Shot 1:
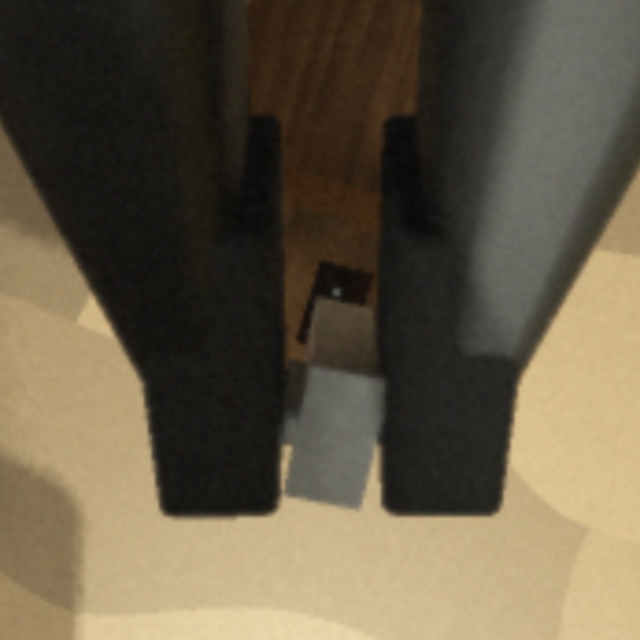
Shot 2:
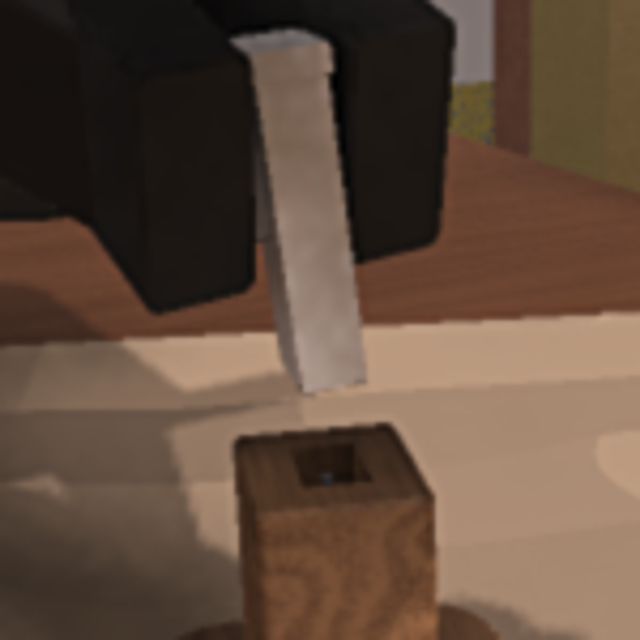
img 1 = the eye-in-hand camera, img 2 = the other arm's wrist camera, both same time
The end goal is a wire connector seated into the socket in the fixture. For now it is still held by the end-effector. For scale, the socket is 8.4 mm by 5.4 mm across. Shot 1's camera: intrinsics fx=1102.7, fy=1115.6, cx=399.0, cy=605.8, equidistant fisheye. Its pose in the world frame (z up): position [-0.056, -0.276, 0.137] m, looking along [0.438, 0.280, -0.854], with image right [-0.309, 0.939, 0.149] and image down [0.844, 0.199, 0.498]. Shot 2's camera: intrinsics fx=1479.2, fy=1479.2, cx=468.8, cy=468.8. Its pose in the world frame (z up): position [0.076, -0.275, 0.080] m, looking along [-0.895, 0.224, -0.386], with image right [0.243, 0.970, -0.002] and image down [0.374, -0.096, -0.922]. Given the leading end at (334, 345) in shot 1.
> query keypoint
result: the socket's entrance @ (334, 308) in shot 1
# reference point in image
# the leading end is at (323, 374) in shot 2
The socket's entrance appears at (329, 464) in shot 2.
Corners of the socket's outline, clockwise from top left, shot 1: (320, 259), (374, 274), (348, 356), (294, 342)
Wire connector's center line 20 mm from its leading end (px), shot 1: (335, 416)
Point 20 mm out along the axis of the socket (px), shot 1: (358, 373)
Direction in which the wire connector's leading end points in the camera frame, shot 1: [-0.06, -0.47, 0.88]
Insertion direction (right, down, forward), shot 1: [-0.15, -0.50, 0.85]
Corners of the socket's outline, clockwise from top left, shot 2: (288, 448), (353, 442), (372, 481), (302, 488)
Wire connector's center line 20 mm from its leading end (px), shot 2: (285, 112)
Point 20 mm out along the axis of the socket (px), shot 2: (318, 216)
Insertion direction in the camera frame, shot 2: [0.00, 0.92, 0.39]
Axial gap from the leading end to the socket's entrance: 8.1 mm
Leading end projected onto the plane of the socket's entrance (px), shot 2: (327, 471)
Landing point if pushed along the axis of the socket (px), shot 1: (326, 321)

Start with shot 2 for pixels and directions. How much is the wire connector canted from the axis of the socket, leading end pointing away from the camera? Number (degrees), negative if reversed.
1

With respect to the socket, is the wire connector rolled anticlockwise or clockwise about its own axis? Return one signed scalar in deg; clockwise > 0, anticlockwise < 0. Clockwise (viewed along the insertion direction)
-5

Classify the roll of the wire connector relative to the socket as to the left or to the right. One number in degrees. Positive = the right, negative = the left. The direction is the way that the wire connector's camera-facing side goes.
5

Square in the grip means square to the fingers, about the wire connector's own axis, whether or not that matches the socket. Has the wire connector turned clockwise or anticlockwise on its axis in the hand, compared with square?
Clockwise

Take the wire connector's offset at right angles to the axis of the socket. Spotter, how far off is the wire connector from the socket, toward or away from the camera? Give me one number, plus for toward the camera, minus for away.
+1.4 mm

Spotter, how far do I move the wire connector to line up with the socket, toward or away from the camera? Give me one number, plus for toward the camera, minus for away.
-1.4 mm

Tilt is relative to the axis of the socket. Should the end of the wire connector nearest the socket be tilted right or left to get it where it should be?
left

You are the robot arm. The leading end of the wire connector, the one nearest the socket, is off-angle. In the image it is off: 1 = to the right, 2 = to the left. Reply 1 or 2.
1

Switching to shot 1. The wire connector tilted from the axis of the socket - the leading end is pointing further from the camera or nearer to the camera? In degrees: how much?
Further, 3°

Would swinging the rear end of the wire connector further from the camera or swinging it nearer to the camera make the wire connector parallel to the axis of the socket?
Further
